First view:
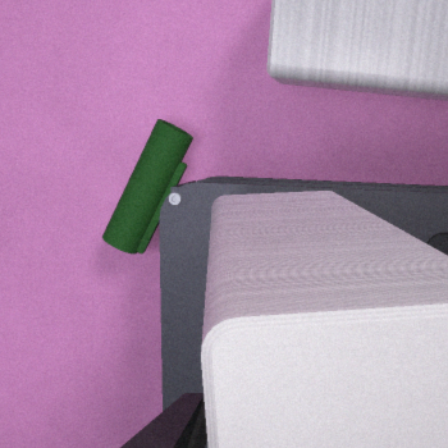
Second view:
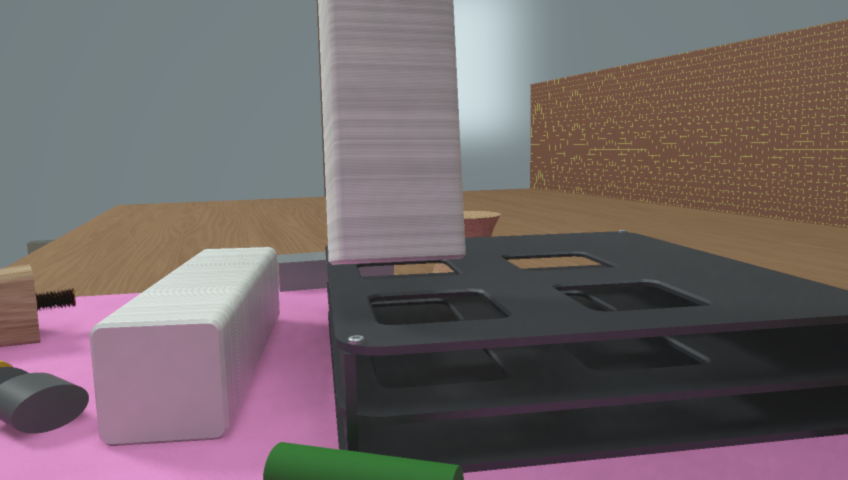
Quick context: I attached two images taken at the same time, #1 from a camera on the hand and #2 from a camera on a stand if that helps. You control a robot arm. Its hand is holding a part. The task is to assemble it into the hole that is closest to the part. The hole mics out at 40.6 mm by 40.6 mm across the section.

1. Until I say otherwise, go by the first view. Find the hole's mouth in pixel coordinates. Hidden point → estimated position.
(281, 288)
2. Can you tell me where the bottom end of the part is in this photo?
(279, 256)
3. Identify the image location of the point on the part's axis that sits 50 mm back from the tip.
(296, 292)
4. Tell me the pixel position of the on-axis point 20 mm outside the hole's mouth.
(275, 302)
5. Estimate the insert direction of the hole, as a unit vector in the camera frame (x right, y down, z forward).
[0.04, -0.25, 0.97]
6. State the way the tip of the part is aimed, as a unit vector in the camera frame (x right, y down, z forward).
[-0.14, -0.26, 0.96]
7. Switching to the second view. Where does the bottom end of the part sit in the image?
(393, 261)
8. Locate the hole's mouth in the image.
(435, 304)
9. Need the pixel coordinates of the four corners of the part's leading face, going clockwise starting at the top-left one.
(331, 264), (343, 264), (464, 258), (434, 260)
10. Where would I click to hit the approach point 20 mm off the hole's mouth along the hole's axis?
(434, 244)
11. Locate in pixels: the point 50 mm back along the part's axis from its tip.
(386, 108)
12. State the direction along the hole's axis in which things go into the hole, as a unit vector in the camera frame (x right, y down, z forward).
[0.02, 0.99, 0.14]
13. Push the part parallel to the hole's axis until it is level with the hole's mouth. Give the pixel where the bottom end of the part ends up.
(394, 307)
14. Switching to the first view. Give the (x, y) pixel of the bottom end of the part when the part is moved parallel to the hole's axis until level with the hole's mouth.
(283, 248)
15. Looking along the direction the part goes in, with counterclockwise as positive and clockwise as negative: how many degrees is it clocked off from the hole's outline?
4°
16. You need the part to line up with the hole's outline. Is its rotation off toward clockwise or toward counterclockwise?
It's off toward counterclockwise.
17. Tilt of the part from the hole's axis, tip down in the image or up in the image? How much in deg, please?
Up, 1 deg
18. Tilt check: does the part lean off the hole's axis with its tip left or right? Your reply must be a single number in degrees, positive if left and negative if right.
10
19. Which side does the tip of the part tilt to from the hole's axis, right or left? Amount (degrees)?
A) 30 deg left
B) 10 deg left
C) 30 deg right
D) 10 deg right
B
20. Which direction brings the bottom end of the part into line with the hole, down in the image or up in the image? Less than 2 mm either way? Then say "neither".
Down
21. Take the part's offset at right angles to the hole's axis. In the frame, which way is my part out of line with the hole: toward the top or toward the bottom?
top
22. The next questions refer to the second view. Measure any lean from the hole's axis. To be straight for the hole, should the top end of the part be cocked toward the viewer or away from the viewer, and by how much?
Toward the viewer, 10°
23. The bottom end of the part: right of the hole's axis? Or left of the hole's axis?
Left
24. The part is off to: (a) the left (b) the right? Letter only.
a
